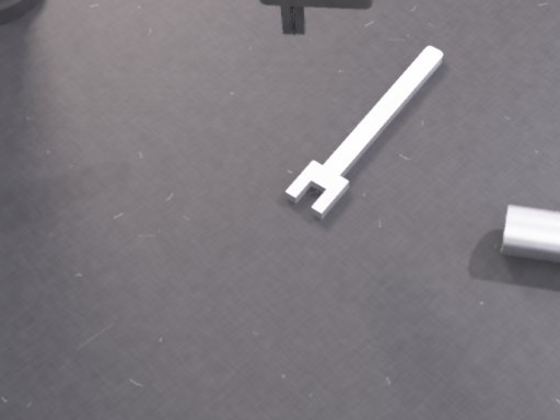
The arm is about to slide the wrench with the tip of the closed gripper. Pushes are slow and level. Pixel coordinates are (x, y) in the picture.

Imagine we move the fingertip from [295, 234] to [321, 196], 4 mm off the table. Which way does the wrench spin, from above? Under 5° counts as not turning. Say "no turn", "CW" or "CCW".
no turn
